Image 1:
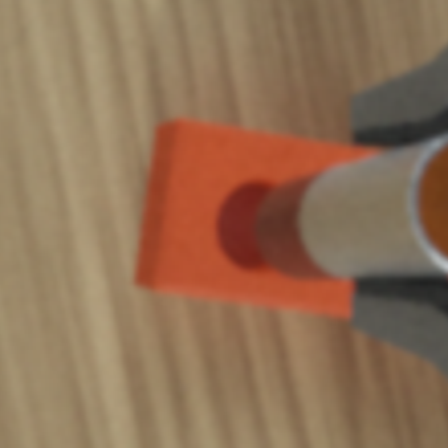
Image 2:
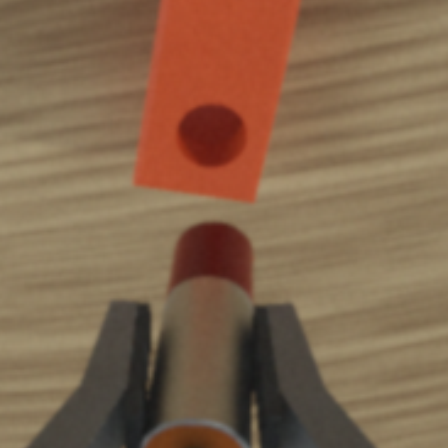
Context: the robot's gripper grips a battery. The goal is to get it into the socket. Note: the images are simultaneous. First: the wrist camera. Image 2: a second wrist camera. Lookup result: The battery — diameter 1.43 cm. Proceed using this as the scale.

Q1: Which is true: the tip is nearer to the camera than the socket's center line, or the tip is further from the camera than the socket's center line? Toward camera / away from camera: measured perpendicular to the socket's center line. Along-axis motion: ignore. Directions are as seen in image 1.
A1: Nearer

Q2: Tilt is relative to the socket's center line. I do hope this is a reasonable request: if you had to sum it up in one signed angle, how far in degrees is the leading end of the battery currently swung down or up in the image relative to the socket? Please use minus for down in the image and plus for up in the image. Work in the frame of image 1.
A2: -4°

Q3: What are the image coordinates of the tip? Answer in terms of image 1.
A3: (304, 229)

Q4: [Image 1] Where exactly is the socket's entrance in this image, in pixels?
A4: (261, 226)

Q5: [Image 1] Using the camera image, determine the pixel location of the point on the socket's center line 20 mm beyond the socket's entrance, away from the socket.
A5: (298, 228)

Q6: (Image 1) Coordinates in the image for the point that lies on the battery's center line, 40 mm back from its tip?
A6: (432, 209)

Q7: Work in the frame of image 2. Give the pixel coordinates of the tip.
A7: (213, 254)

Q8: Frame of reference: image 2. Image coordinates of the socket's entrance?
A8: (211, 136)

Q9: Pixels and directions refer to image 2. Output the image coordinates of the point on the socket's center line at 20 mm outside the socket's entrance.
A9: (213, 179)

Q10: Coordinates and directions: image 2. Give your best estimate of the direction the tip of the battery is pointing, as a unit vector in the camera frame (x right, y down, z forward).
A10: [0.08, -0.30, 0.95]

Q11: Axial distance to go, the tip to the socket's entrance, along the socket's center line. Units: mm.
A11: 38.7 mm

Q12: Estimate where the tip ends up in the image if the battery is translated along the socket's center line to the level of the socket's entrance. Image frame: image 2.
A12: (210, 156)

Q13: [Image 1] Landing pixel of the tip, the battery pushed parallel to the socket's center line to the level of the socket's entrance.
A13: (231, 226)
